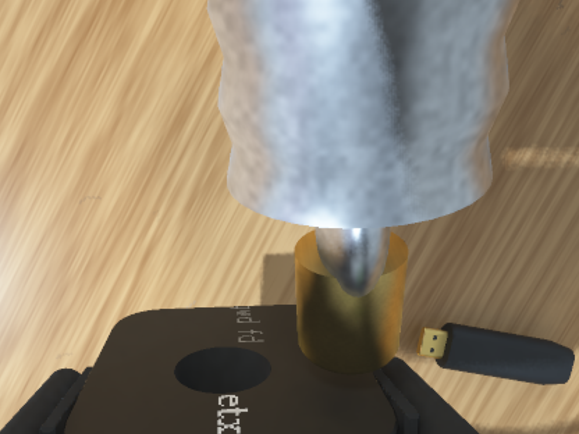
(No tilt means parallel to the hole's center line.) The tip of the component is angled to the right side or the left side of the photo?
It is angled to the right side.

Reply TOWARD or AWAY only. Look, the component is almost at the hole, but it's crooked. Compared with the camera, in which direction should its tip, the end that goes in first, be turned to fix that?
TOWARD

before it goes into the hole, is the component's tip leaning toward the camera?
no

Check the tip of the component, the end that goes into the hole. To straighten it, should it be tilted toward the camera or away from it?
Toward the camera

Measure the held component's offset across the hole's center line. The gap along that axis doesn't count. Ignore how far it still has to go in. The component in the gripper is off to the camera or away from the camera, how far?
To the camera, 1 mm.

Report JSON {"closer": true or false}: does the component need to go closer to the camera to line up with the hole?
{"closer": false}

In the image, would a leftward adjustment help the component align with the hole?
Yes

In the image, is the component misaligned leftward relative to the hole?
No

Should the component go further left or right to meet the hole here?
left
